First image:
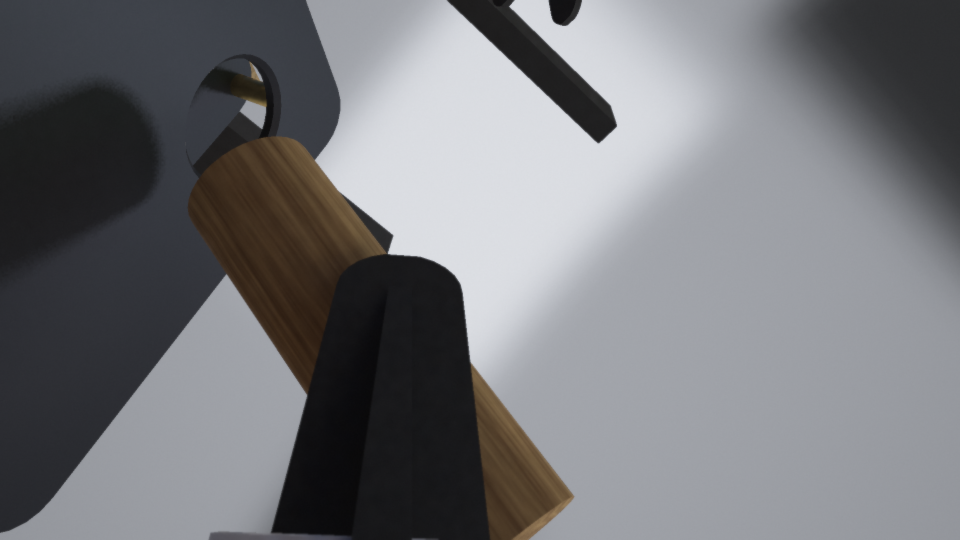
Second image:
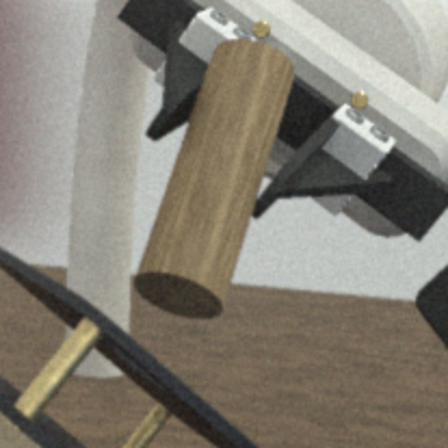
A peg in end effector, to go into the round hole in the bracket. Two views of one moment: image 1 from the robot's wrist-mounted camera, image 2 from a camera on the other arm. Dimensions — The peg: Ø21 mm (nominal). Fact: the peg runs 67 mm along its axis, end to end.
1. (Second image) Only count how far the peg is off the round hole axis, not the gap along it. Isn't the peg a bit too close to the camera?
No
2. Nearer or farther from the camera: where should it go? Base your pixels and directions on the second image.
nearer
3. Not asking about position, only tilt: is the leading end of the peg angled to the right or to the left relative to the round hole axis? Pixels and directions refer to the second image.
right
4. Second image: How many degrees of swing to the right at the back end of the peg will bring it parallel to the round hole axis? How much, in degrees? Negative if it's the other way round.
+18
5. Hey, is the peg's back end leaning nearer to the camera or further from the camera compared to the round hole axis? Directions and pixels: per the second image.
further
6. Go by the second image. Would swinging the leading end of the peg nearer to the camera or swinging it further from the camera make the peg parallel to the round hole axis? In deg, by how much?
further, 20°
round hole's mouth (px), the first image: (236, 122)
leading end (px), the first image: (251, 187)
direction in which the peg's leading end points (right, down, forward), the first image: [-0.60, -0.72, 0.35]
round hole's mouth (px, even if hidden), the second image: (136, 350)
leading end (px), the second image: (177, 296)
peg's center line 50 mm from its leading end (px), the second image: (235, 119)
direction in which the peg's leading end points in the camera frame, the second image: [-0.36, 0.79, -0.50]
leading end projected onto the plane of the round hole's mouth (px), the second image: (133, 352)
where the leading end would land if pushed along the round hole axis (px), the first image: (174, 155)
